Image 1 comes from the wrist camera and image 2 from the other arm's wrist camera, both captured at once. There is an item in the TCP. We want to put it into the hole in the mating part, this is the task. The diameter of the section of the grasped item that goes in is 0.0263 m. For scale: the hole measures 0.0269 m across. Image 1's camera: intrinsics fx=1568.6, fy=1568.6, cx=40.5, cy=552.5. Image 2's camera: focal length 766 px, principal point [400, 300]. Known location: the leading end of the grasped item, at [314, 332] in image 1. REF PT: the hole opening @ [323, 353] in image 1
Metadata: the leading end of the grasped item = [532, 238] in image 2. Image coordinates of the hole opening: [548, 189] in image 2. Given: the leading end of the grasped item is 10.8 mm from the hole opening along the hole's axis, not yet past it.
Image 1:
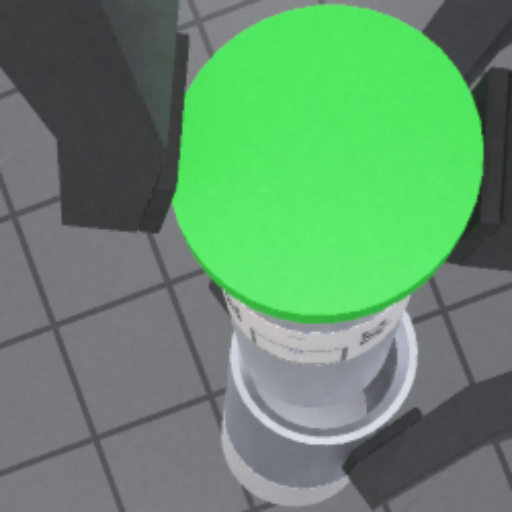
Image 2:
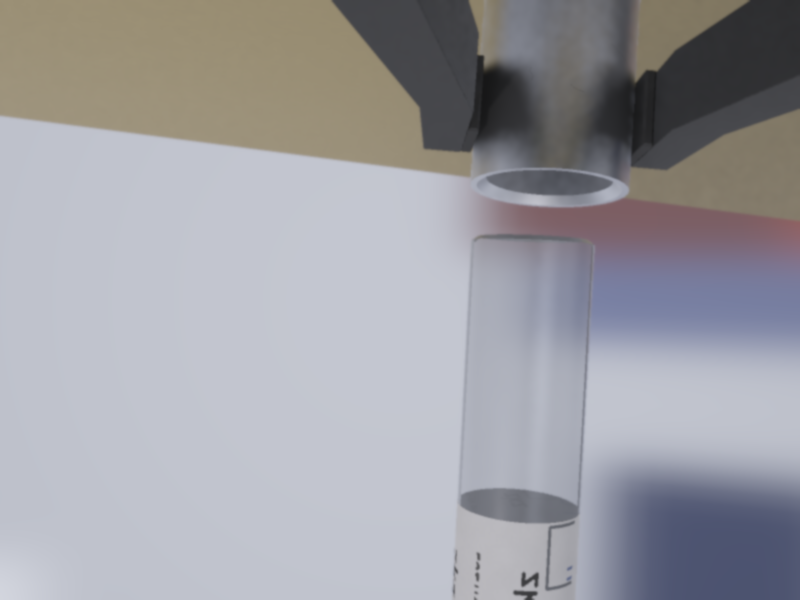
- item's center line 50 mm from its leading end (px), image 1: [316, 280]
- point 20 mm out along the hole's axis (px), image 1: [333, 326]
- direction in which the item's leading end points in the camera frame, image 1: [0.16, 0.01, 0.99]
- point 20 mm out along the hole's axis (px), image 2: [541, 281]
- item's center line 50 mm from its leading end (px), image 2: [519, 468]
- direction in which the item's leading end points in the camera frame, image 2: [0.05, -1.00, -0.02]
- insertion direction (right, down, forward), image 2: [0.09, -0.99, 0.09]
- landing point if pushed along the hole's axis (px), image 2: [535, 189]
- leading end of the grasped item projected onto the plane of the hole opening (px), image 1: [309, 347]
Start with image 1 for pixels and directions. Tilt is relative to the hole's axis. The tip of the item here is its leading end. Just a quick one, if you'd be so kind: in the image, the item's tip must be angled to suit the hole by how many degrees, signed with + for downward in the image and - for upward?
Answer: +5°
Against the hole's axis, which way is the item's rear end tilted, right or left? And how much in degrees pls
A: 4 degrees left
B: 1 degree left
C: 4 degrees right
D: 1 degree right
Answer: A
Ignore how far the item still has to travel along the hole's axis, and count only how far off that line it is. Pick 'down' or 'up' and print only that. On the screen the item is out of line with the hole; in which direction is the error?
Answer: up
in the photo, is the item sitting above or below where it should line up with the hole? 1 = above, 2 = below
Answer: 1
